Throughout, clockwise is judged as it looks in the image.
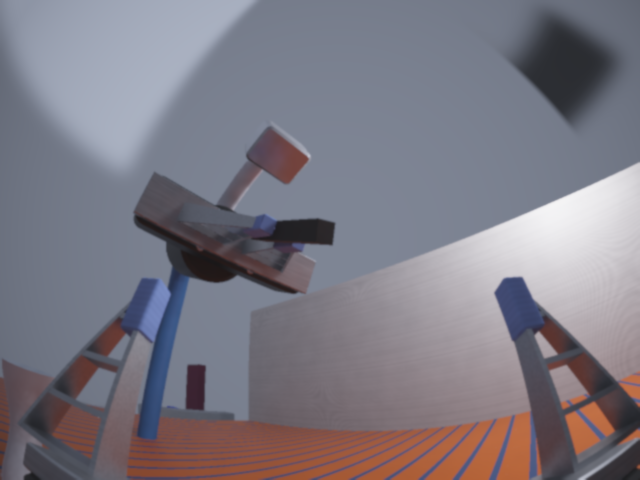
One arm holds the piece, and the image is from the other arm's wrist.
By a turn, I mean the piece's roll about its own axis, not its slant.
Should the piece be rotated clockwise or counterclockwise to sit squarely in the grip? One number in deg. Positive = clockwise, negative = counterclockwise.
+17
